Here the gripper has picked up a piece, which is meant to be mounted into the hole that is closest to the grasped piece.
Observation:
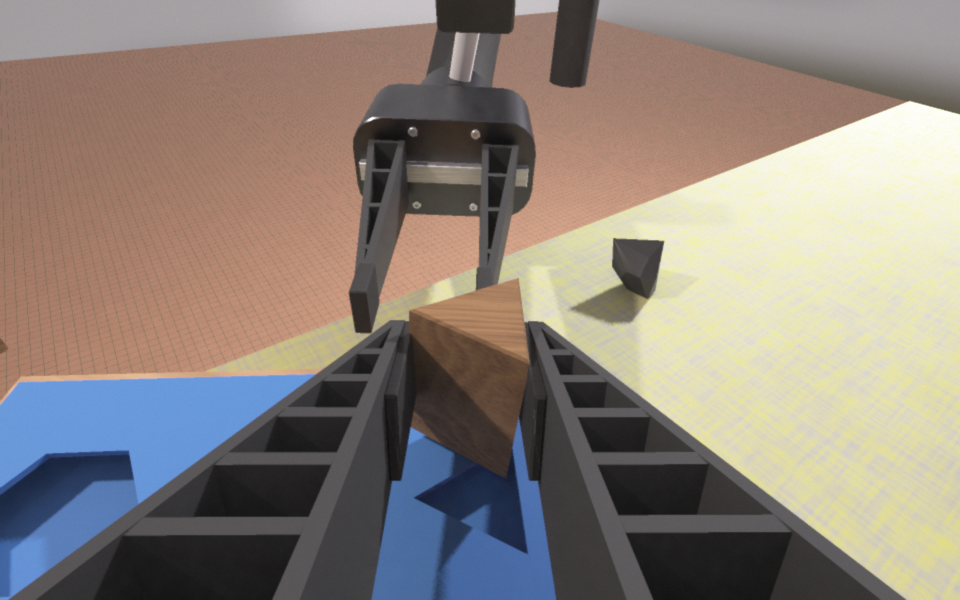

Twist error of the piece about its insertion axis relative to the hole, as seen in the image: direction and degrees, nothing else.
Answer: clockwise 3.6°

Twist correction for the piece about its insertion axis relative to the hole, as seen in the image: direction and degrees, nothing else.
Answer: counterclockwise 3.6°

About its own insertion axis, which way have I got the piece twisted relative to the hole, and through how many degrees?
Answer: Clockwise, through 3.6 degrees.

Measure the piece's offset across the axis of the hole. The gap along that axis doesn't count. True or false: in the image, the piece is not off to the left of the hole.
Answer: False

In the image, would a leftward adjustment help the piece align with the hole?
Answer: No

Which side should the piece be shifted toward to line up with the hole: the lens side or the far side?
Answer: the lens side

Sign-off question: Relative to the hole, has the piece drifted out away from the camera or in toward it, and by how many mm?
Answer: Out away from the camera, 16 mm

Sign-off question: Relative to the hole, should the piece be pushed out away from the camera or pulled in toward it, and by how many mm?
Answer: In toward the camera, 16 mm

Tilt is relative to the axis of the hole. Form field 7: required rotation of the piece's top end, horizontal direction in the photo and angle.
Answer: Left, 2.1°

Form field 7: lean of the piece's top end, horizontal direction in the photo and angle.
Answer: Right, 2.1°
